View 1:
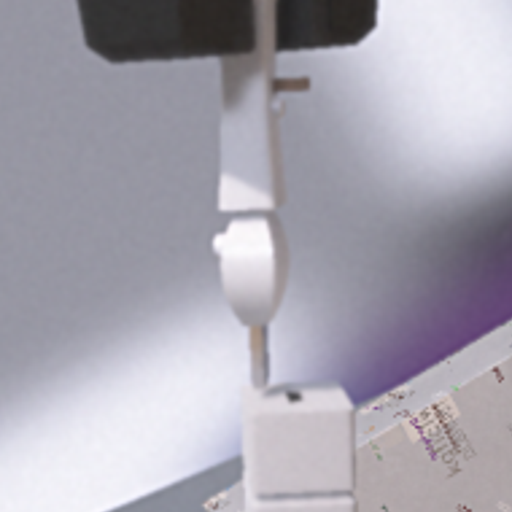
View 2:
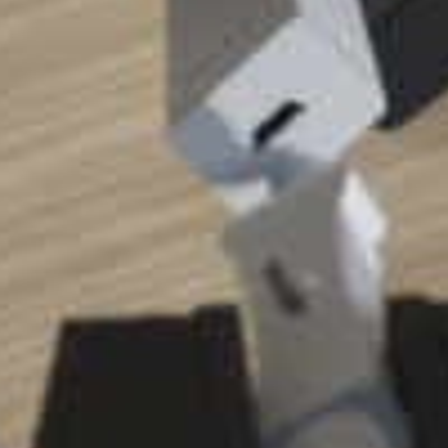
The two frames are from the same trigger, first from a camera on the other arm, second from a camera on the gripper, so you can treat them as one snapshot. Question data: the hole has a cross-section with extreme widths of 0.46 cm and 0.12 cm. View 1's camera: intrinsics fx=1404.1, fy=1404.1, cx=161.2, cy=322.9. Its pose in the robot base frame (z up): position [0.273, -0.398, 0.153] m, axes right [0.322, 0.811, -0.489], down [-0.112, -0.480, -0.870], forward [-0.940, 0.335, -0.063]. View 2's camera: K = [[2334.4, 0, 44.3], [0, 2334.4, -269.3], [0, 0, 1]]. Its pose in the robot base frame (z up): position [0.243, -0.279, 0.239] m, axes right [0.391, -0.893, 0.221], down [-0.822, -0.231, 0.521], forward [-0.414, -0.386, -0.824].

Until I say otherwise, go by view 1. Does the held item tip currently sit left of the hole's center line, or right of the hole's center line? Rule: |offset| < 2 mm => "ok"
left
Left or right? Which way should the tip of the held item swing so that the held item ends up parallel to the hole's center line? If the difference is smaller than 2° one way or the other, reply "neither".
neither
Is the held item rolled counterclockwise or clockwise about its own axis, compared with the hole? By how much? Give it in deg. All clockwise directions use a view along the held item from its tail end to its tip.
clockwise, 13°
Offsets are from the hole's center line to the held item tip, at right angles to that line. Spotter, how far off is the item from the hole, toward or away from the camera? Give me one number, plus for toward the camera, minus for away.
-0.9 mm
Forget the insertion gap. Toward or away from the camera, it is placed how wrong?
Too far away from the camera
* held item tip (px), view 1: (261, 386)
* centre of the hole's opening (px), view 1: (294, 396)
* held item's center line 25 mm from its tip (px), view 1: (249, 77)
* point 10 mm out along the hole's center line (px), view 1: (289, 274)
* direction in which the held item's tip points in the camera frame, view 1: [0.05, 0.99, 0.15]
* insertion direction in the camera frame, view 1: [0.05, 0.99, 0.15]
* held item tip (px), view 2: (292, 167)
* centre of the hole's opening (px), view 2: (275, 123)
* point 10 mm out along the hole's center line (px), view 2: (283, 182)
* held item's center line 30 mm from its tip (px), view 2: (324, 388)
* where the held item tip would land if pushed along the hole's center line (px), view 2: (291, 163)
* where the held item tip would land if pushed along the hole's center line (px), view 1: (261, 395)
